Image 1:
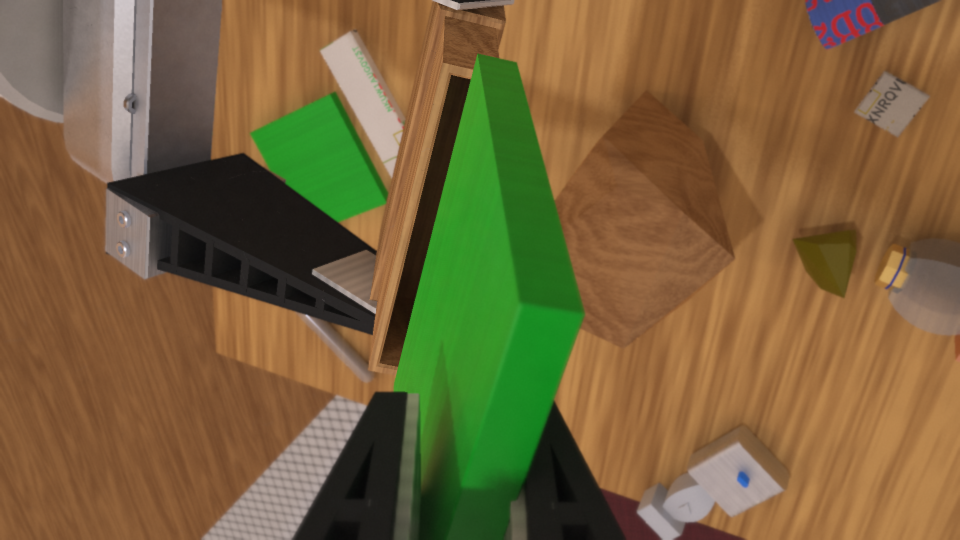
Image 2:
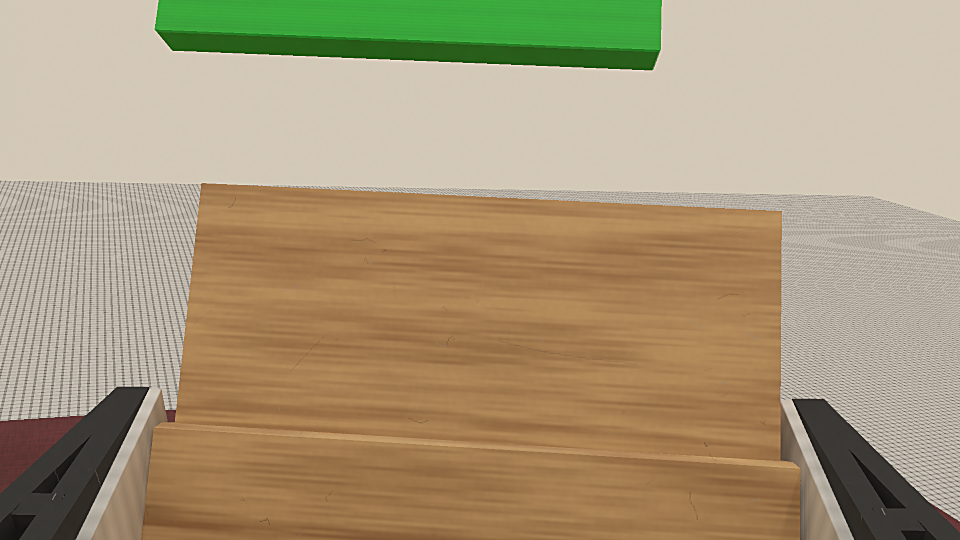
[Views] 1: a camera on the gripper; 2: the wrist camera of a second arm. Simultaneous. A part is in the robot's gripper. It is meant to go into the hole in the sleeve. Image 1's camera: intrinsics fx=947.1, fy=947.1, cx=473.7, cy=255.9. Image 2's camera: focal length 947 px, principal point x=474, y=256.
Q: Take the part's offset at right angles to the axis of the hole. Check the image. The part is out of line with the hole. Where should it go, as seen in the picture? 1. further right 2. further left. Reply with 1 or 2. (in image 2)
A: 1
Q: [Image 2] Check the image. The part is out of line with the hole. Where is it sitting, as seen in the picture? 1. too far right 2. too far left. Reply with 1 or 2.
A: 2
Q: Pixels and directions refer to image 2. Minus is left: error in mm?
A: -10.2 mm
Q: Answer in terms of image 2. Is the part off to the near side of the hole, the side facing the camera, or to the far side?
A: far
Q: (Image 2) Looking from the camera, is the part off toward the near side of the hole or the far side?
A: Far side
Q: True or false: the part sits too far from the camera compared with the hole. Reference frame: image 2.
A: True
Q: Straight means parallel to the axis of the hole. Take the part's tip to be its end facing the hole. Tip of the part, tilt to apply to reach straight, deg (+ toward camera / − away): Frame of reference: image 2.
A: -2°
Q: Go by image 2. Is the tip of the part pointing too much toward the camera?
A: Yes
